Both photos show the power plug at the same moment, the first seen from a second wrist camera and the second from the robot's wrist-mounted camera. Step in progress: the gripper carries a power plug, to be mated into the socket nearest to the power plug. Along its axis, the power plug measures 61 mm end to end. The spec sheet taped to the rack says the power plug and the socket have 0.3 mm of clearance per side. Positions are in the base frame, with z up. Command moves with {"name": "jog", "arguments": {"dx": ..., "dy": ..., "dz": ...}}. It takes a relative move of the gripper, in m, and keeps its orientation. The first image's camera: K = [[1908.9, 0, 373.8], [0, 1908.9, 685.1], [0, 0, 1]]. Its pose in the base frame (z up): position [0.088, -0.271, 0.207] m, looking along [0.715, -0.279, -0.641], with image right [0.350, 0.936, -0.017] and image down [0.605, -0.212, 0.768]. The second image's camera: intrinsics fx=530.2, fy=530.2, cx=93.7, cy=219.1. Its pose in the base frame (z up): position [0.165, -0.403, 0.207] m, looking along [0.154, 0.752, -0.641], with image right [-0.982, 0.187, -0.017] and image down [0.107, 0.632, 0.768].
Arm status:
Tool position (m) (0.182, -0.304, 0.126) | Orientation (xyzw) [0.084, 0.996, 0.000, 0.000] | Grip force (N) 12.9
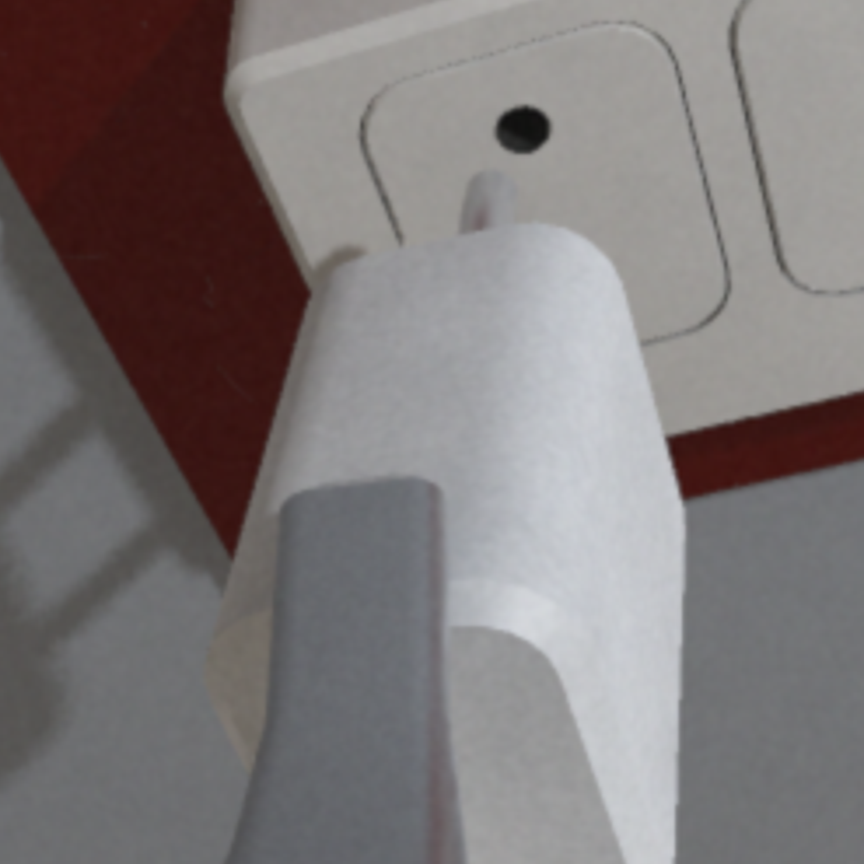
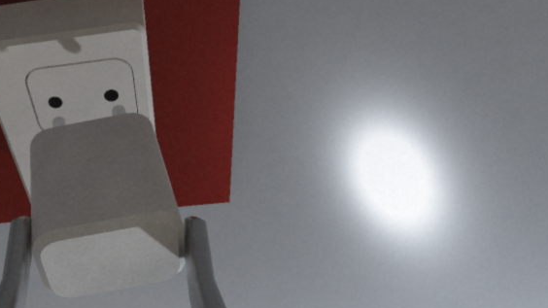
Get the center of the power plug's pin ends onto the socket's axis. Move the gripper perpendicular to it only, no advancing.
{"name": "jog", "arguments": {"dx": 0.003, "dy": 0.002, "dz": 0.000}}
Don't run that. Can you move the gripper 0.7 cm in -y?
{"name": "jog", "arguments": {"dx": 0.000, "dy": -0.007, "dz": 0.000}}
